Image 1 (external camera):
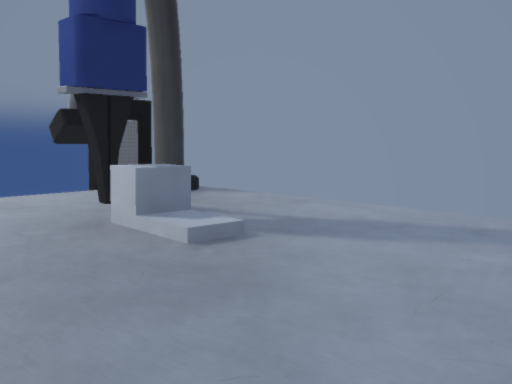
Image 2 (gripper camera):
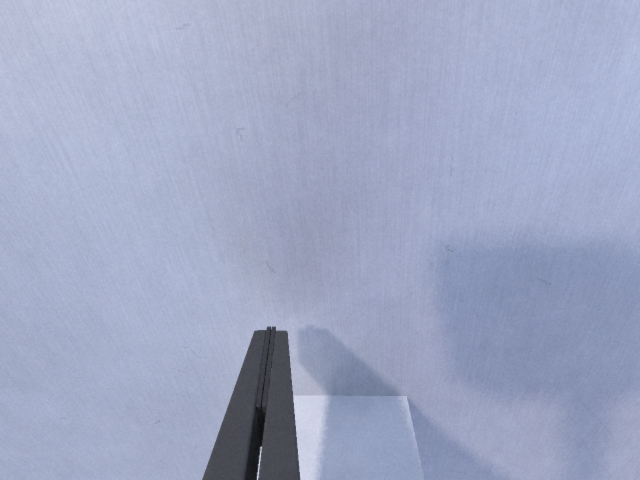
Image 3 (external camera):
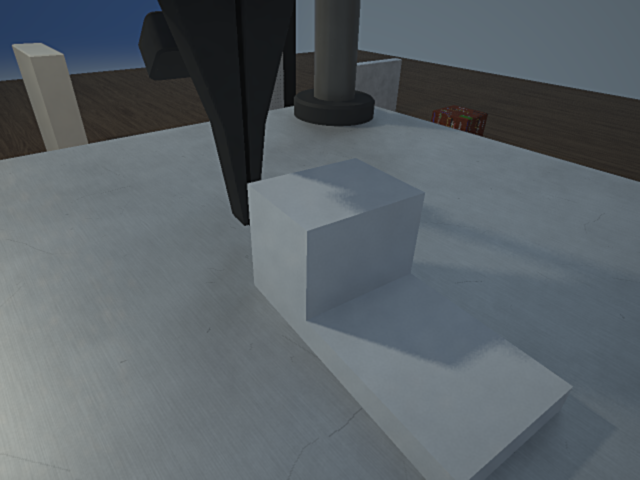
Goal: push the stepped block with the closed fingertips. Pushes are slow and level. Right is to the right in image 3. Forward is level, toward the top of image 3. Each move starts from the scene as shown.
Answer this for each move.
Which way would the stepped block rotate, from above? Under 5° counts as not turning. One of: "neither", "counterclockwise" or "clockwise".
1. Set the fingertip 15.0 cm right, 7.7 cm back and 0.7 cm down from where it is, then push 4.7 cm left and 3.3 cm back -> clockwise
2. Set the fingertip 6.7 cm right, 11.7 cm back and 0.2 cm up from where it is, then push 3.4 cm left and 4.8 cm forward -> clockwise
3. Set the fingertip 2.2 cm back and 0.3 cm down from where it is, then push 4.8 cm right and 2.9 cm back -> neither
